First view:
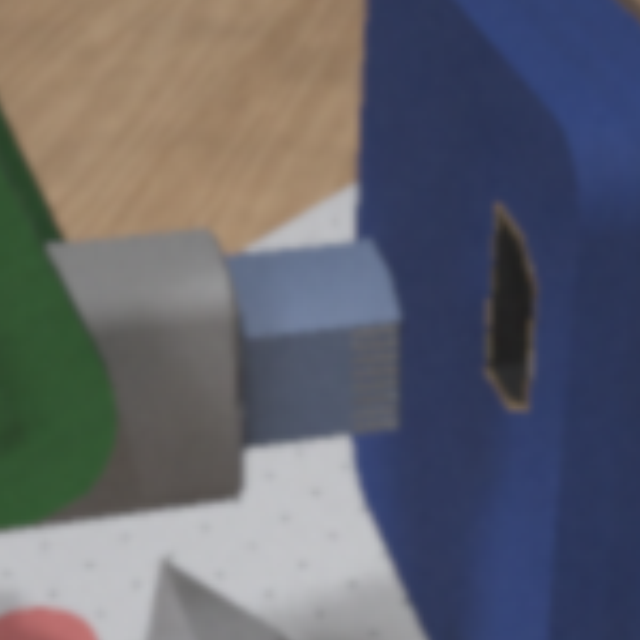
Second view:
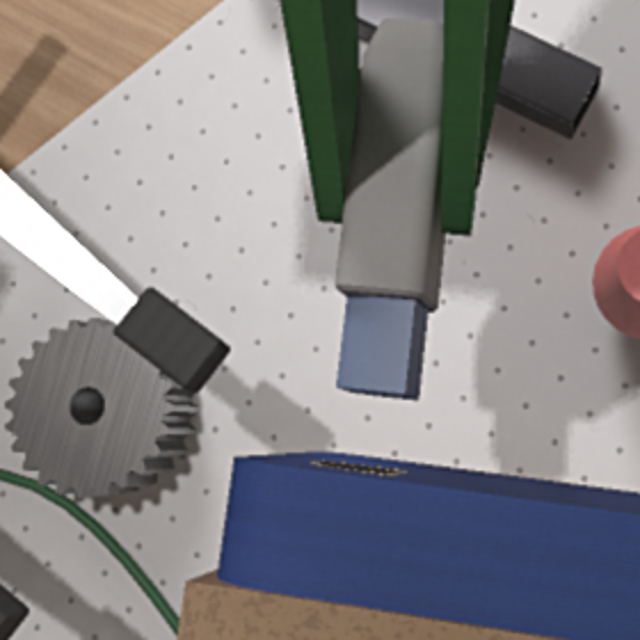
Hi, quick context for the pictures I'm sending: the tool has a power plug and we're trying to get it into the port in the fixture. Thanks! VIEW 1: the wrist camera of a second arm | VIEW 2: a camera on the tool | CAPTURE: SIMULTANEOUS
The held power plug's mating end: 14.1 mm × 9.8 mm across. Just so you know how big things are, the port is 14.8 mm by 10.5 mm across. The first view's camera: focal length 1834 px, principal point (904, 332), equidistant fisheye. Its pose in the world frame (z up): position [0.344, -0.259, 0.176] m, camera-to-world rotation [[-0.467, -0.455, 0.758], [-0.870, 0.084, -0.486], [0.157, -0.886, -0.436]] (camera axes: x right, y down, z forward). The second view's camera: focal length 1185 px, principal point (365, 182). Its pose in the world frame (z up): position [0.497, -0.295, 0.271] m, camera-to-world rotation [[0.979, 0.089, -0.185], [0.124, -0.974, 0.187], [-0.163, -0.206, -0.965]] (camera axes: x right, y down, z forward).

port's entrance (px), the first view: (511, 317)
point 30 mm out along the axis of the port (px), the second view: (384, 249)
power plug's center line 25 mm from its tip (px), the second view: (397, 218)
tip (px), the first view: (386, 344)
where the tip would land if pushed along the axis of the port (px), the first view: (505, 334)
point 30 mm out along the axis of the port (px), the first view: (141, 350)
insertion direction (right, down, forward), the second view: [-0.12, 0.97, -0.19]
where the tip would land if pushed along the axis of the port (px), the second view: (368, 468)
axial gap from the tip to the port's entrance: 10.0 mm

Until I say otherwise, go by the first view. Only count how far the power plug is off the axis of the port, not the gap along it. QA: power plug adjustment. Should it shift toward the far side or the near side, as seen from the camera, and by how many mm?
Near side, 2.0 mm
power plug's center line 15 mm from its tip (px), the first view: (203, 366)
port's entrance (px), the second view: (357, 467)
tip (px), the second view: (377, 394)

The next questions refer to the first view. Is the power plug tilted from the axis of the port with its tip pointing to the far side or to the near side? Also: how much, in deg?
0 degrees

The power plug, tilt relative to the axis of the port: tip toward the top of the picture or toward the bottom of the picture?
up

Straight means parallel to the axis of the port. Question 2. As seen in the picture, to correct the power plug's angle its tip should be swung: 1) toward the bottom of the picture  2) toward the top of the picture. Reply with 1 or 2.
1

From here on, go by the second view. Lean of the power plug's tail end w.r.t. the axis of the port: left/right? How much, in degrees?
0 degrees
